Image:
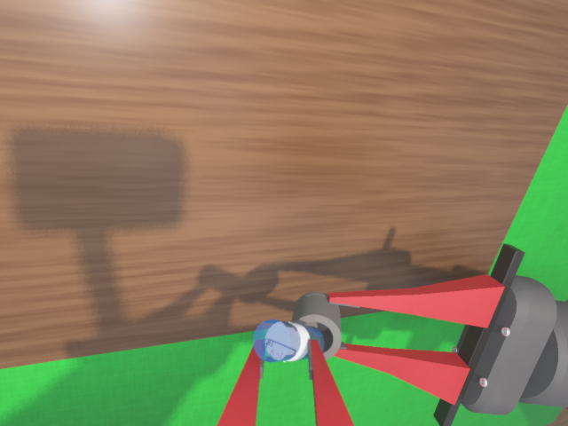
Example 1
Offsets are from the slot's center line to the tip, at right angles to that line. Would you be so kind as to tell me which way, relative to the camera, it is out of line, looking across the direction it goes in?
Toward the camera
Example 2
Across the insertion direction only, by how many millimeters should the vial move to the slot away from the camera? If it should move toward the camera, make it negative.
+1.2 mm
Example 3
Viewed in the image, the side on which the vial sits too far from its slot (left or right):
Left
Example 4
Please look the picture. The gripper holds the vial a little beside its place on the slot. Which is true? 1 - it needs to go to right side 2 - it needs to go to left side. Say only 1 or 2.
1
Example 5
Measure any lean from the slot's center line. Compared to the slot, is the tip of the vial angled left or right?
Right.
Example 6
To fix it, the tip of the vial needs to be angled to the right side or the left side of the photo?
It needs to be angled to the left side.
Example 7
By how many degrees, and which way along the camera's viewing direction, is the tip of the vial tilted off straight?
31.0° away from the camera
